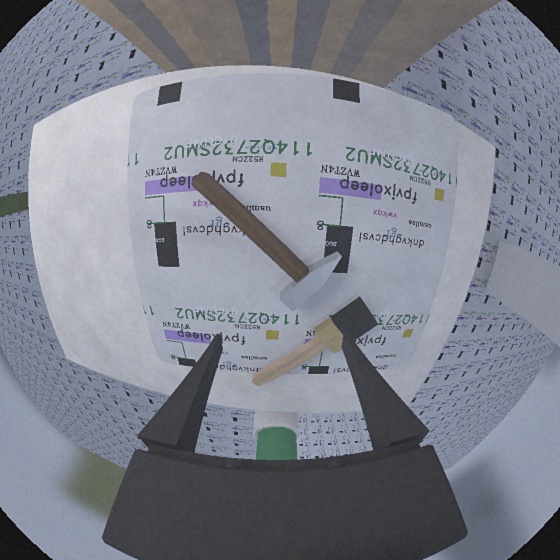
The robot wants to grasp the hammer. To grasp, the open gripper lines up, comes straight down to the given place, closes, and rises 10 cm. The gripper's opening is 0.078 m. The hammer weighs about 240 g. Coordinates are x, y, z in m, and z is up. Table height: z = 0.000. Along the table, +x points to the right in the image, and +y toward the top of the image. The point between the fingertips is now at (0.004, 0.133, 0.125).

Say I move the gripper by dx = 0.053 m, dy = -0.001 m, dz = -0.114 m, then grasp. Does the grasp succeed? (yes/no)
no
